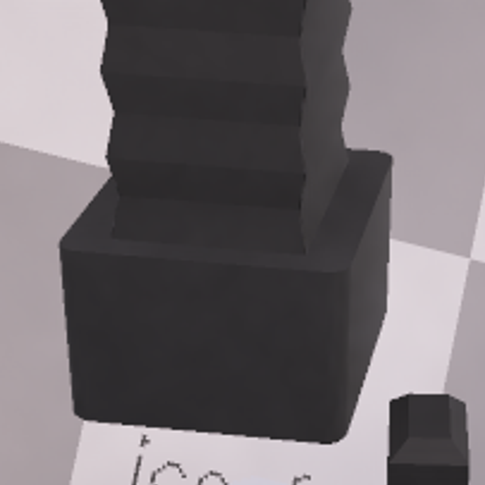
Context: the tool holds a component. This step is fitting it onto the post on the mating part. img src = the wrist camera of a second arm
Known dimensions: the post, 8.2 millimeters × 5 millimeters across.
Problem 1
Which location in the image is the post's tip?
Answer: (429, 415)
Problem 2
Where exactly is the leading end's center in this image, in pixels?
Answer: (240, 360)
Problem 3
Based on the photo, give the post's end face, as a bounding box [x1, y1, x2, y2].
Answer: [408, 393, 451, 438]
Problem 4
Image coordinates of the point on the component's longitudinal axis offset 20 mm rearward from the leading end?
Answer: (234, 51)
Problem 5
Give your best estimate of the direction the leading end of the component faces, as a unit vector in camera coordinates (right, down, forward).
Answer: [-0.02, 0.83, 0.56]
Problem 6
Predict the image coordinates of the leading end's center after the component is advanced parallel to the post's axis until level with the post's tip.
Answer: (240, 377)
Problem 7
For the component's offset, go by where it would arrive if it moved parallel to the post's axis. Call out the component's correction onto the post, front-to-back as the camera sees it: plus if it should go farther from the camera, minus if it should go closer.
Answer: -4.7 mm
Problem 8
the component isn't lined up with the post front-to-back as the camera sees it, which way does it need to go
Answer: forward, toward the camera
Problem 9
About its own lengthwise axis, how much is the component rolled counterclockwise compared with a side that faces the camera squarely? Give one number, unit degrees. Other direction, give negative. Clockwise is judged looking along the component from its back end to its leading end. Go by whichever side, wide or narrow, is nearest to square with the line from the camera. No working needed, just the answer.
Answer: -13
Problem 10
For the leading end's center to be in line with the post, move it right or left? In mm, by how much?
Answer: right, 12.2 mm
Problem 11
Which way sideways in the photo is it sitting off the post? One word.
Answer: left
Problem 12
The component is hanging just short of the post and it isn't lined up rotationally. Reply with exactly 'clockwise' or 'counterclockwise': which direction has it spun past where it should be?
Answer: clockwise
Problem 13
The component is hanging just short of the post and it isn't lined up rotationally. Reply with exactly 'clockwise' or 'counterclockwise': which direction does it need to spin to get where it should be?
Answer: counterclockwise
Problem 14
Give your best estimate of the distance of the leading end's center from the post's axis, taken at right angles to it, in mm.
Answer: 13.1 mm
